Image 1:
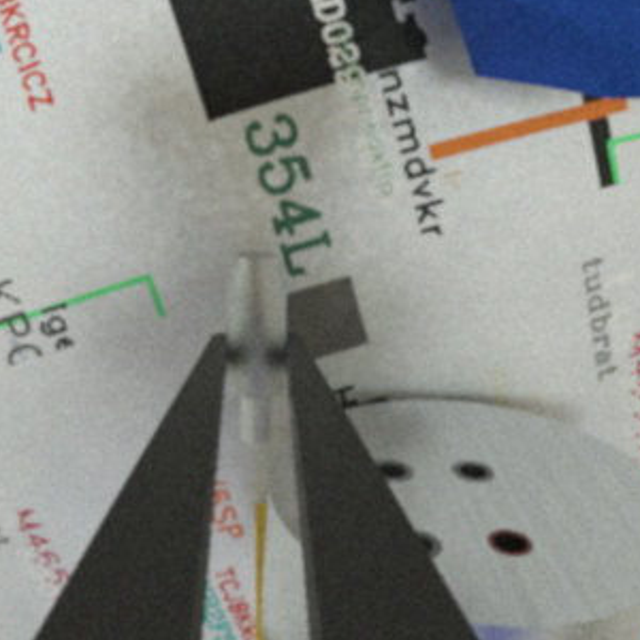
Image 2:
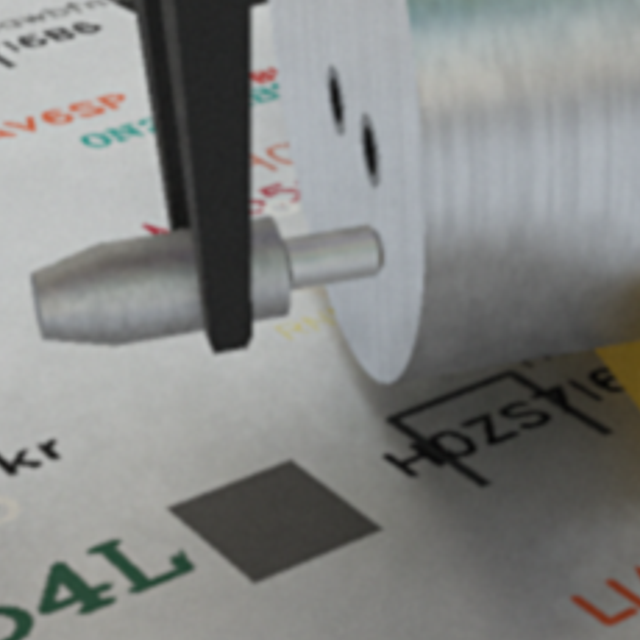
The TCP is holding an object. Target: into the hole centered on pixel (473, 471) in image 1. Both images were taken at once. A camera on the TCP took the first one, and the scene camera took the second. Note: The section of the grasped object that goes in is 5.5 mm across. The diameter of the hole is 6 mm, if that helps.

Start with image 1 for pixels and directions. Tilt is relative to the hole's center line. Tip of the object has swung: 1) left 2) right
2

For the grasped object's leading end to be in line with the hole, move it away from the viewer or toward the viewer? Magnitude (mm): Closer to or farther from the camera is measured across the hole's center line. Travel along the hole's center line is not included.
Away, 9 mm

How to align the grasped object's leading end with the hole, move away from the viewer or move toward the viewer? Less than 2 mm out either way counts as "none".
Away

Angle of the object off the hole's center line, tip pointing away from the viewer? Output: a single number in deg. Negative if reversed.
1
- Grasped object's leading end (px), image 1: (255, 441)
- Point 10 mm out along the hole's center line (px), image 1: (481, 426)
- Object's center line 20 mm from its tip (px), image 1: (255, 341)
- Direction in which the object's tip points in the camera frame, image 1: [0.00, 0.94, 0.34]
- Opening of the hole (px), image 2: (336, 100)
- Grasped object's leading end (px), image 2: (378, 249)
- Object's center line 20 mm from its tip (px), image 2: (192, 280)
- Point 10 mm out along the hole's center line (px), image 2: (257, 111)
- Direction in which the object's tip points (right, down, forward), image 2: [0.94, -0.17, 0.30]
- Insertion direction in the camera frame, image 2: [0.95, -0.15, 0.27]
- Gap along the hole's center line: 6 mm
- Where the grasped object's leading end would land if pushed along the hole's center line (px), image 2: (432, 240)
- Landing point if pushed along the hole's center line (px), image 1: (254, 468)
